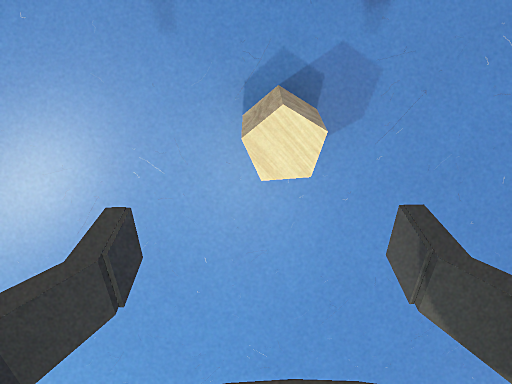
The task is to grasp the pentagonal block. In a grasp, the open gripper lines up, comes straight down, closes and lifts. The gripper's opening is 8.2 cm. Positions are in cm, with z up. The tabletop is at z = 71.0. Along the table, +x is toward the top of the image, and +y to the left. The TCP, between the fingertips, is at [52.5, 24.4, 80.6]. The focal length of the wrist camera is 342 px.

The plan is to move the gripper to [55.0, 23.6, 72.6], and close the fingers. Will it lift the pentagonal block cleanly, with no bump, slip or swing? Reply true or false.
false

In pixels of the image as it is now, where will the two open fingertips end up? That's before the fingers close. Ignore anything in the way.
[192, 86] and [362, 85]

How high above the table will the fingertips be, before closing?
1.6 cm
